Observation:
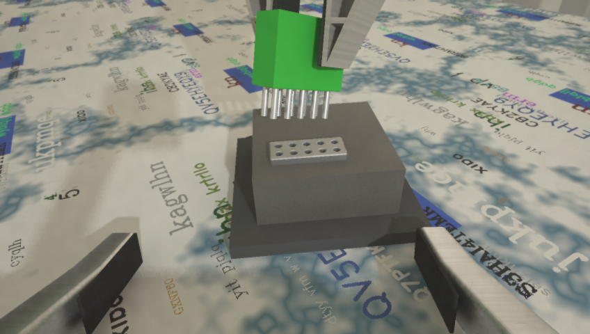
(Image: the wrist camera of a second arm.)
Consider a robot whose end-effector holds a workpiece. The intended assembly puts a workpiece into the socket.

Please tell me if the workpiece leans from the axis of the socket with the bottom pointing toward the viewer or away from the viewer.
toward
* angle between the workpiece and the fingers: 0 deg
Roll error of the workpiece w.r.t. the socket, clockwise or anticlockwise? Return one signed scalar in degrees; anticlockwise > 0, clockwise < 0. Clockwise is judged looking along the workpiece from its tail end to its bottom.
32
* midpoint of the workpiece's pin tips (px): [295, 116]
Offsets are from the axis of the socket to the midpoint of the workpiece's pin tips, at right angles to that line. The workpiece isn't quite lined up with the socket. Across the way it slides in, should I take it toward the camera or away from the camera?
away
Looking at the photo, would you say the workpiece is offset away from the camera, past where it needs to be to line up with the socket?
No
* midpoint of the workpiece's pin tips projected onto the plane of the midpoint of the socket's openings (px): [296, 157]
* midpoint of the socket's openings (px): [307, 147]
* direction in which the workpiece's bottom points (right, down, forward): [-0.09, 0.96, 0.26]
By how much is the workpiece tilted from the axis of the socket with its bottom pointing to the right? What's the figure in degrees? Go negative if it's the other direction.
-7
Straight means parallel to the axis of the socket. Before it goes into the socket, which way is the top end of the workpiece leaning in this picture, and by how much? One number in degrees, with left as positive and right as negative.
-7°
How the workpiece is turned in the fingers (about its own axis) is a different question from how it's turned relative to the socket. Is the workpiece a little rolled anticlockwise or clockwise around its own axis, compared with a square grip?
clockwise
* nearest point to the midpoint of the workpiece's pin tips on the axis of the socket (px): [306, 107]
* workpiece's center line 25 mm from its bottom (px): [303, 33]
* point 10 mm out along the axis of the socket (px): [306, 122]
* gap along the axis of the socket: 15.5 mm
